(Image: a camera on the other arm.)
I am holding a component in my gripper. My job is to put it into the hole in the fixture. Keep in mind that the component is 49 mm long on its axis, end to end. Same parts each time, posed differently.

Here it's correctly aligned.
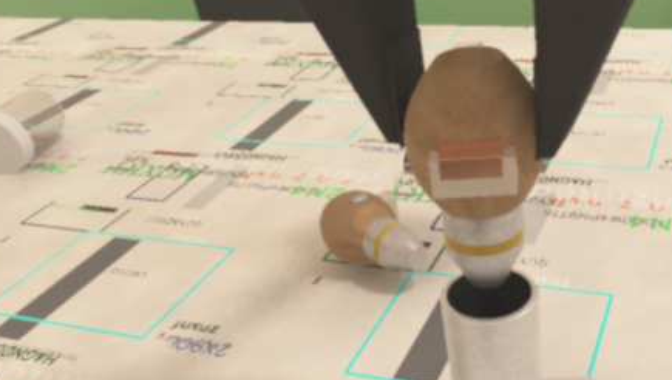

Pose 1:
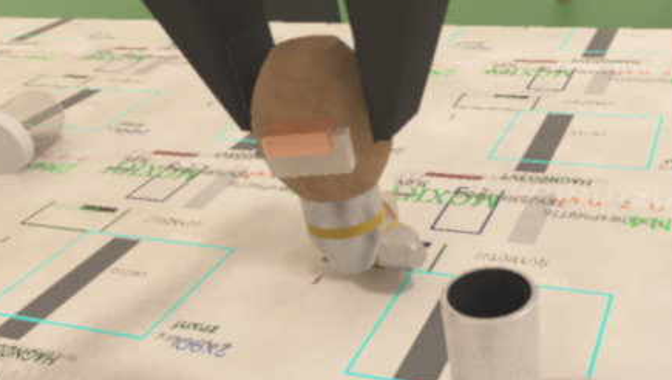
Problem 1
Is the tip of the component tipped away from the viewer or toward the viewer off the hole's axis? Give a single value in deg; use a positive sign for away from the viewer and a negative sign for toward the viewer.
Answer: -3
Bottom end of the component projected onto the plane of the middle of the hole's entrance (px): [360, 287]

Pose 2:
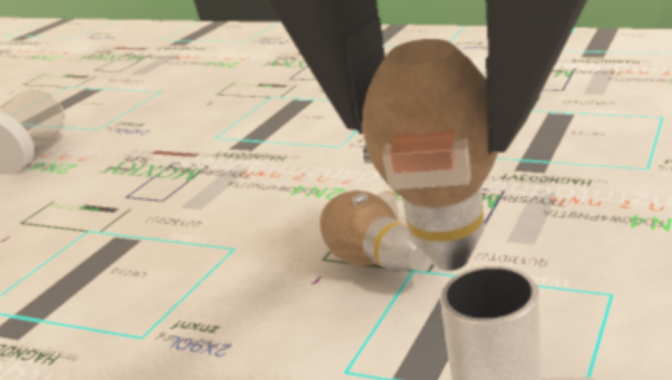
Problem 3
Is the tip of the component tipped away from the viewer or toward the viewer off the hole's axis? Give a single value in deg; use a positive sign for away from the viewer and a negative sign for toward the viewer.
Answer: 3
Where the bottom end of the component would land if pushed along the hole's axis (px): [453, 275]

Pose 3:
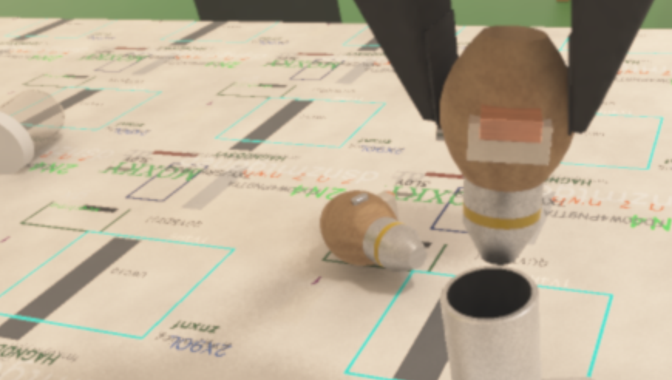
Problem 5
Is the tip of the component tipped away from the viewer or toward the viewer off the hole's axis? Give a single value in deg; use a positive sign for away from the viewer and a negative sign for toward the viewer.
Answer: -4
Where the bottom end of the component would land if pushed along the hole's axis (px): [500, 275]

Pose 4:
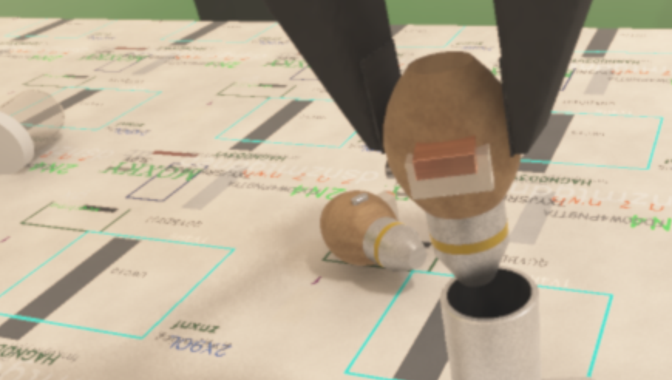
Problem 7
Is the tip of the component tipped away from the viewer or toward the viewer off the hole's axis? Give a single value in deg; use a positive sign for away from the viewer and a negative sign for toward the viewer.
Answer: -2
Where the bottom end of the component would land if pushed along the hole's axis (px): [477, 284]

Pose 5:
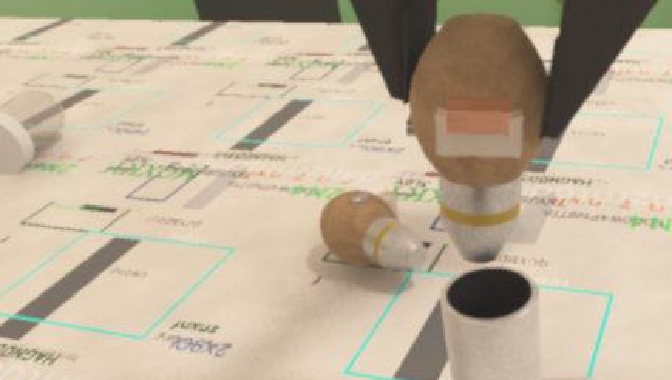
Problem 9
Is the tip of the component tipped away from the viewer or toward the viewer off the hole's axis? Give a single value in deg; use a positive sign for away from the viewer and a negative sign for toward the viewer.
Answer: -4
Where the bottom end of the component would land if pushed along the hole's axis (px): [482, 286]

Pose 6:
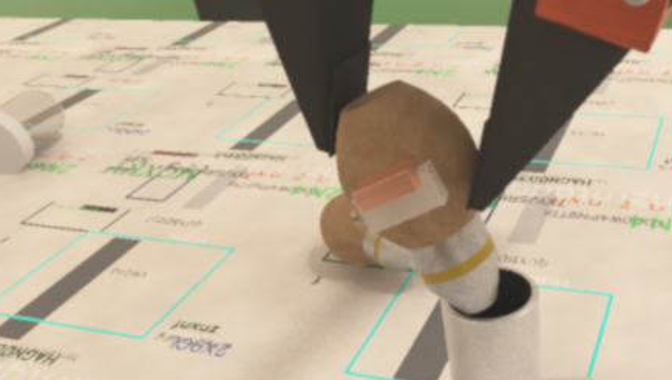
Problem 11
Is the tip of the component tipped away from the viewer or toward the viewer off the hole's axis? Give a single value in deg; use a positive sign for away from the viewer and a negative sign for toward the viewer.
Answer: -9
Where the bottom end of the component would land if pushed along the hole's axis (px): [480, 307]

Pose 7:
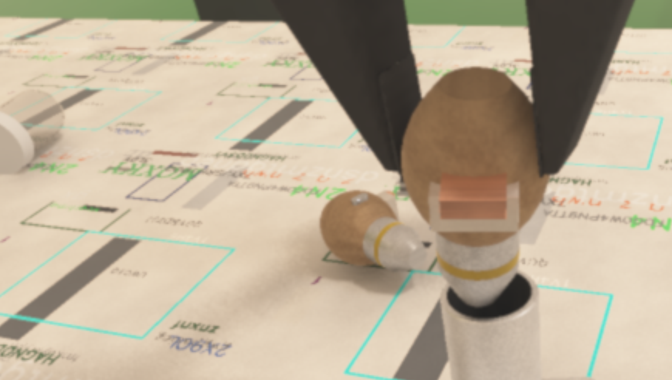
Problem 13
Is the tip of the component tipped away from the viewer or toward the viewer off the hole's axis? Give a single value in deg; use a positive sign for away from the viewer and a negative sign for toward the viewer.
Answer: 6
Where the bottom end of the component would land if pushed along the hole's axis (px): [480, 305]
